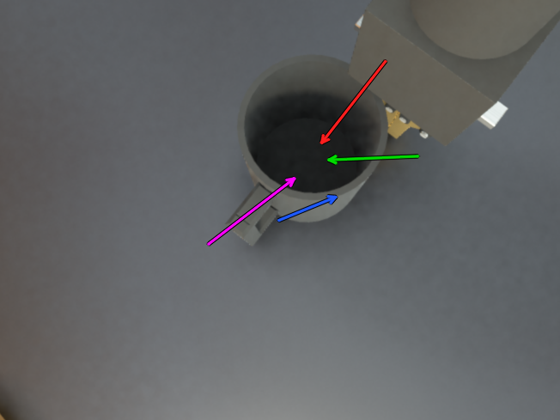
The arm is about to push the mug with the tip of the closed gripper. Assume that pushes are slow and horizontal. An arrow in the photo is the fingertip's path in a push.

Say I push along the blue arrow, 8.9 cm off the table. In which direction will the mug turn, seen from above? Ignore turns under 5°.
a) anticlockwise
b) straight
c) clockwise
a
